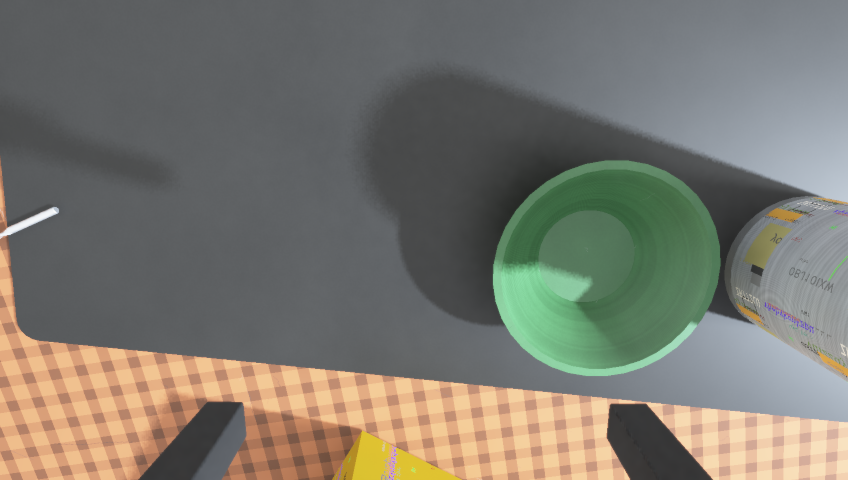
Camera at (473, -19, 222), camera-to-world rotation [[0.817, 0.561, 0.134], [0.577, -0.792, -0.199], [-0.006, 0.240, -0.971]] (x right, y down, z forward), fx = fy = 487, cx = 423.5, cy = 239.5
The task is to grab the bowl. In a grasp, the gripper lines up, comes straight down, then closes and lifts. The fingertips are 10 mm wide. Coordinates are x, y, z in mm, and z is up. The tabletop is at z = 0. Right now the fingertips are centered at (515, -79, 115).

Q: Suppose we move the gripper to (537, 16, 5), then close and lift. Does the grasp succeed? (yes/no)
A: no
